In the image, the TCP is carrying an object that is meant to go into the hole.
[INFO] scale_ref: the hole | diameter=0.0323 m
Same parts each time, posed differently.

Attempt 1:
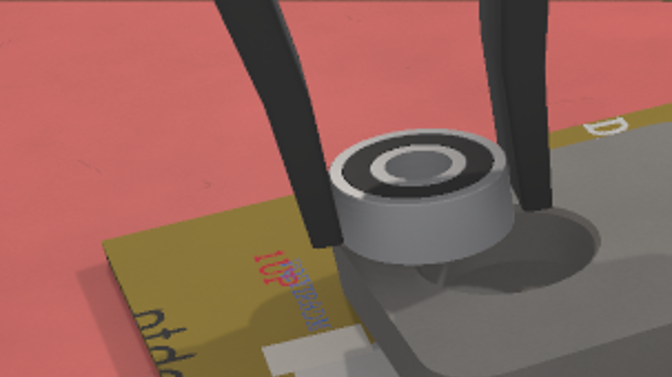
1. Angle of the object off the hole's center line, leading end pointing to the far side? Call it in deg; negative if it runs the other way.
0
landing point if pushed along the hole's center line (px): (429, 233)
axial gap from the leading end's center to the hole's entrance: 2.2 mm

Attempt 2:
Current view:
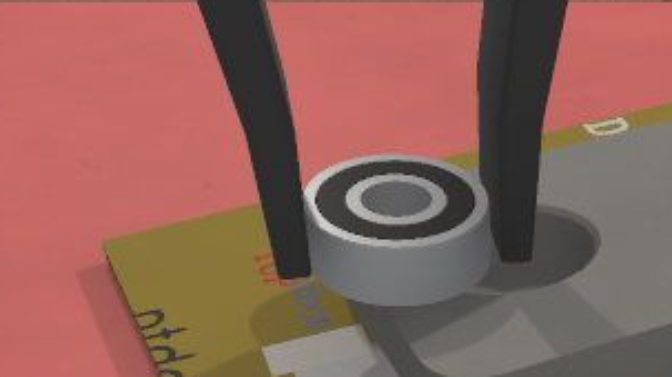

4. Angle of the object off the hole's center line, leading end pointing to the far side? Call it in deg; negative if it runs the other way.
5
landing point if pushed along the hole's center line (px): (403, 269)
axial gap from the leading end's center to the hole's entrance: 2.7 mm

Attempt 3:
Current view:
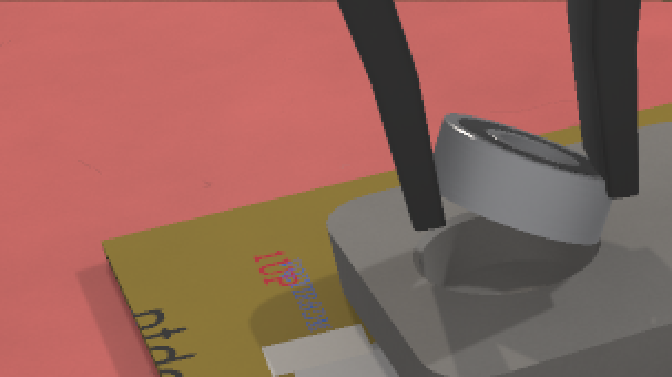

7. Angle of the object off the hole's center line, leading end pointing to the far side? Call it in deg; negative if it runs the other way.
-15
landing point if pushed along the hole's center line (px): (520, 256)
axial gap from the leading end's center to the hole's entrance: 9.3 mm

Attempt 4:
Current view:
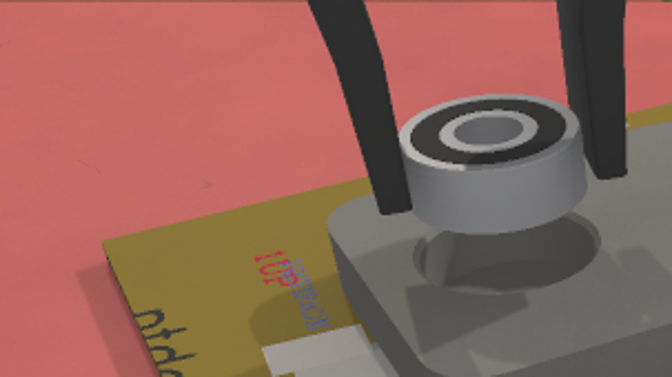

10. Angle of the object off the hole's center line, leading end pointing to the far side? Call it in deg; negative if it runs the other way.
0
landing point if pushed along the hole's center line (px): (507, 247)
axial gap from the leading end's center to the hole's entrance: 11.2 mm

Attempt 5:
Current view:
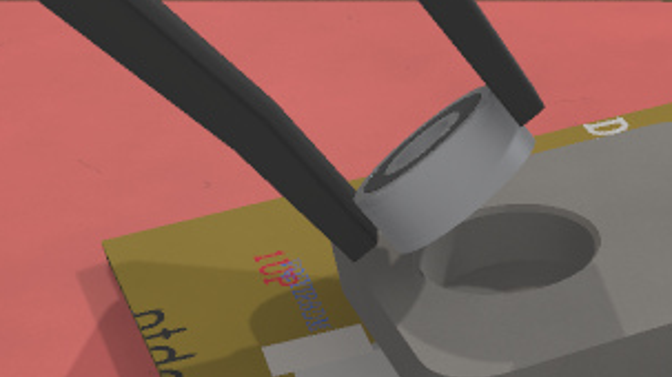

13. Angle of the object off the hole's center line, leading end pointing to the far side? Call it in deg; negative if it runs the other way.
-13
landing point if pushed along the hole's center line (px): (475, 246)
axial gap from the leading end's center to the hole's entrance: 10.5 mm

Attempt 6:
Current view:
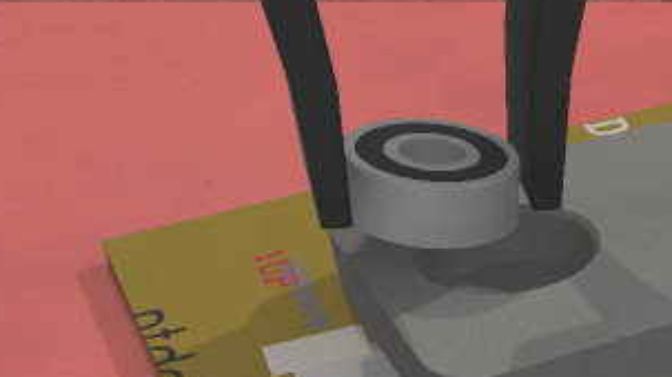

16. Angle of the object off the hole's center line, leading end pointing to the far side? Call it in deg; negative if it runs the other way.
-2
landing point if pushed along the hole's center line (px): (434, 230)
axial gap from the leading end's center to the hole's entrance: 4.0 mm

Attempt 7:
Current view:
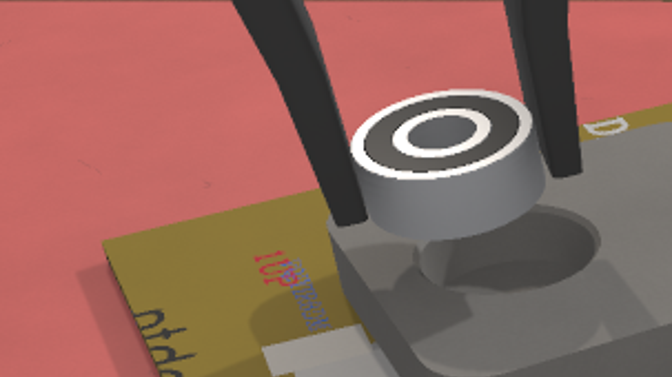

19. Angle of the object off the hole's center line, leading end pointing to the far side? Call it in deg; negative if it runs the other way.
3
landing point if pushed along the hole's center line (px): (467, 251)
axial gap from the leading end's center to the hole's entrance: 11.9 mm
